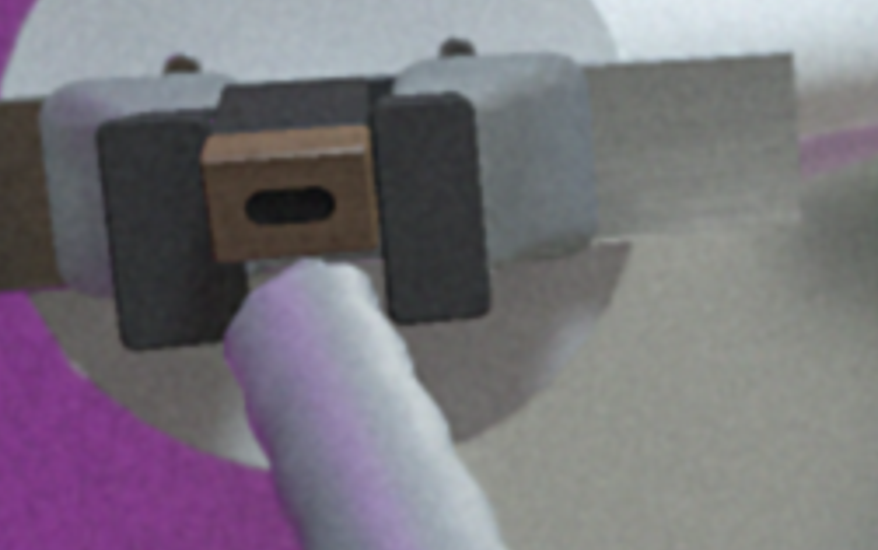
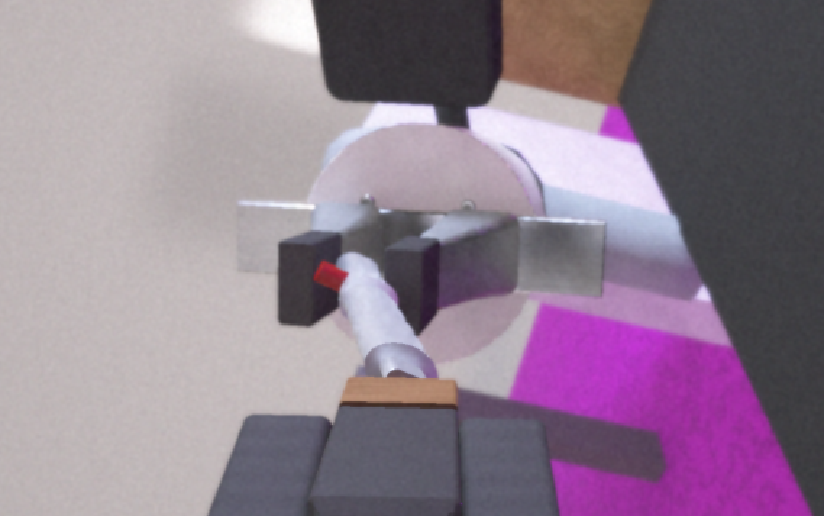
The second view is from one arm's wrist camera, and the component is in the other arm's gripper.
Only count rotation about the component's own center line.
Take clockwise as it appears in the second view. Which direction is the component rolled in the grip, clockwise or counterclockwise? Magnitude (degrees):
clockwise, 26 degrees
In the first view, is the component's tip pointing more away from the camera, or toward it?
away
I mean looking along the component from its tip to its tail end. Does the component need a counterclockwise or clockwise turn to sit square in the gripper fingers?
counterclockwise
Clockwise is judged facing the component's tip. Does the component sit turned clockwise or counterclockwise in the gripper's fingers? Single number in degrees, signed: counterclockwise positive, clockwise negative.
-26
